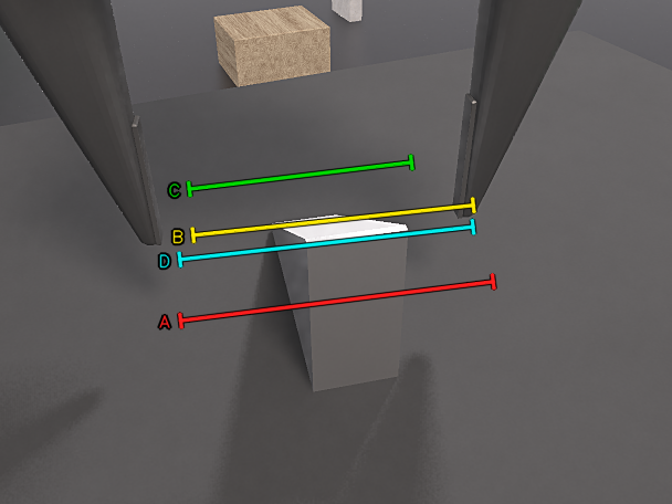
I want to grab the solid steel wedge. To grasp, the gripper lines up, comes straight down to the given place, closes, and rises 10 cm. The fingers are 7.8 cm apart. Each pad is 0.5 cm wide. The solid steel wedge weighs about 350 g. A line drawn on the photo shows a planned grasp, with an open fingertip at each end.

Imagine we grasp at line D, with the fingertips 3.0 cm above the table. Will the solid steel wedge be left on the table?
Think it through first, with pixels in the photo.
Open fingertips: (179, 259) and (473, 226)
Way in: clear.
The fingers overlap it by 0.7 cm from their tips.
Width at the pads: 2.2 cm
Once gripped, the pads press on it head-on.
Weight: about 350 g
Center of mass: (333, 274), 0.4 cm horizontally from the middle of where it's gripped
The pads can hold that.
Answer: No.
